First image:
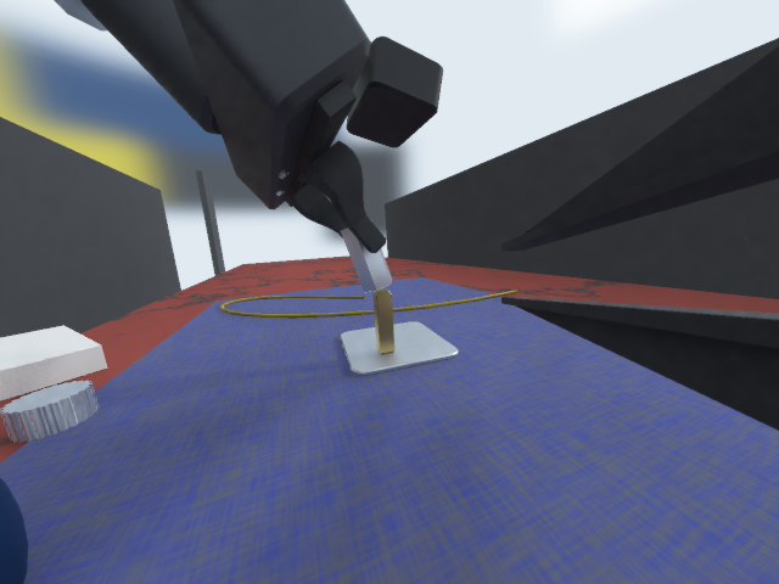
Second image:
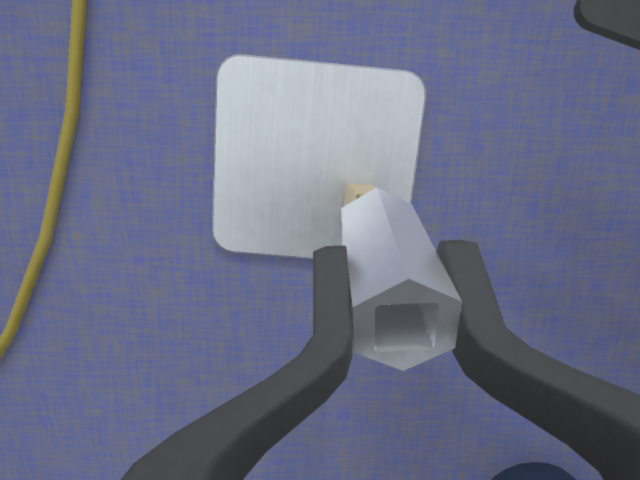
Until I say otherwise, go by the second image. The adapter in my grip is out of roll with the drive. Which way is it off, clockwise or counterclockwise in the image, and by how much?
Counterclockwise, by 9°.

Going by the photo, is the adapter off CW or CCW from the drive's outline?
It's off 9° CCW.

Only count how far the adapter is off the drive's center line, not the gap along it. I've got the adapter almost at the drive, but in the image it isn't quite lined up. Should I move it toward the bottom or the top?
top

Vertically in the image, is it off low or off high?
Low

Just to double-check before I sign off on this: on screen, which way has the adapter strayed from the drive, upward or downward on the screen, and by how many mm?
Downward, 2 mm

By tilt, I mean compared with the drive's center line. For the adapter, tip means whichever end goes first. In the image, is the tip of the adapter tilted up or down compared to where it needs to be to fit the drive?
up
